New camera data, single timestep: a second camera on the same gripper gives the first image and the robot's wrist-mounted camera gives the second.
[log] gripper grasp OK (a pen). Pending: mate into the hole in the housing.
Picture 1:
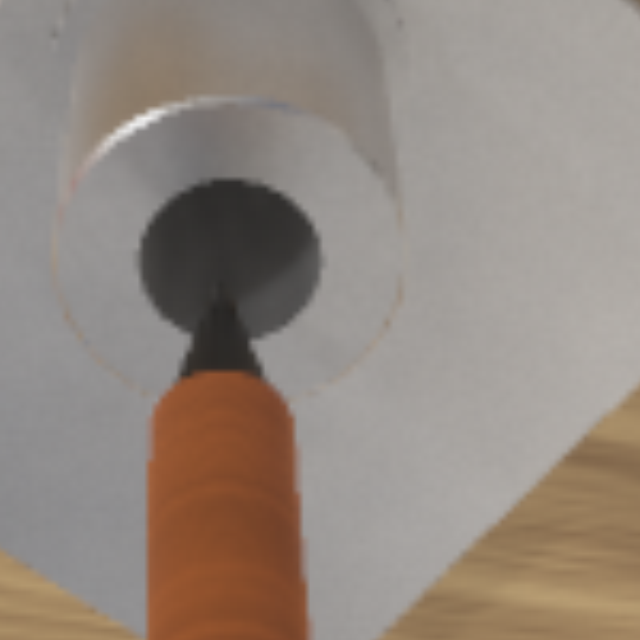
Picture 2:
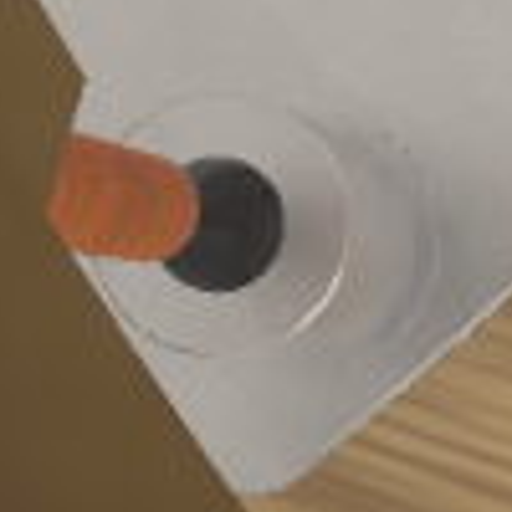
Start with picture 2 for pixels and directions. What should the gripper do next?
It's lined up and straight, so push it straight in.
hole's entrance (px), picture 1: (230, 262)
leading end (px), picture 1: (220, 287)
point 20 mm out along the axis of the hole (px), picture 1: (232, 426)
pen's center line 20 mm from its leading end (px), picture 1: (222, 457)
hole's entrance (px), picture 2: (216, 224)
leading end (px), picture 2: (213, 221)
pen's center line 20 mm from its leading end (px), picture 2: (133, 205)
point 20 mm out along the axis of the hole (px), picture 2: (138, 208)
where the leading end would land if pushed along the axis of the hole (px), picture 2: (223, 224)
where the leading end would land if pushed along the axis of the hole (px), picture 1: (220, 264)
